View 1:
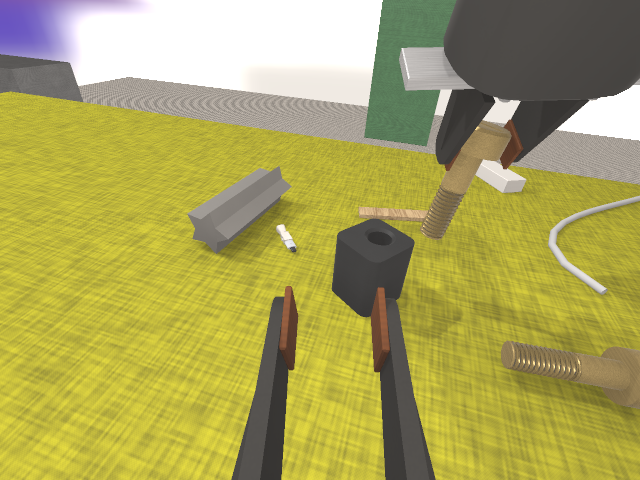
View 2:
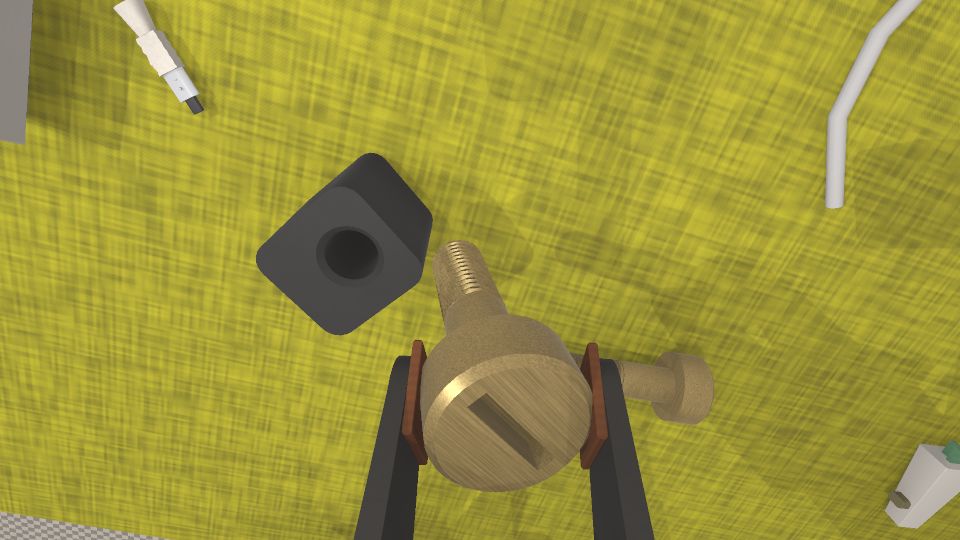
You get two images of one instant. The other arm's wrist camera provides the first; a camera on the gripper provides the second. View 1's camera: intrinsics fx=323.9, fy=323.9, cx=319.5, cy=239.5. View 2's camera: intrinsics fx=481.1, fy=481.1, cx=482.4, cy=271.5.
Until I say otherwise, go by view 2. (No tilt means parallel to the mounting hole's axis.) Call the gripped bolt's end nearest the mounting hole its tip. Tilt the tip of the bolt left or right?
Right
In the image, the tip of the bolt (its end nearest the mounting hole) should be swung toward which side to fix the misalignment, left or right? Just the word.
right
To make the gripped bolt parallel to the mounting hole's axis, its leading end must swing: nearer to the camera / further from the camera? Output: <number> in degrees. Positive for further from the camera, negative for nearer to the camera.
-3
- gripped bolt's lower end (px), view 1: (430, 233)
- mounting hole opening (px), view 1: (380, 236)
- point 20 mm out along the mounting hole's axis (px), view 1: (385, 210)
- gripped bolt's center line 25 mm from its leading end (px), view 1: (446, 200)
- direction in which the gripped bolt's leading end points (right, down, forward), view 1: [-0.21, 0.80, 0.56]
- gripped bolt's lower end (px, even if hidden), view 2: (457, 263)
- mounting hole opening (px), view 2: (350, 257)
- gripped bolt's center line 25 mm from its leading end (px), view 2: (470, 302)
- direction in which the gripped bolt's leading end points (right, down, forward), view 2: [-0.18, -0.42, 0.89]
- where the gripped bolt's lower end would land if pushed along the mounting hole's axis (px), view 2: (457, 258)
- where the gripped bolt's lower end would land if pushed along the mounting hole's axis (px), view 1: (429, 238)
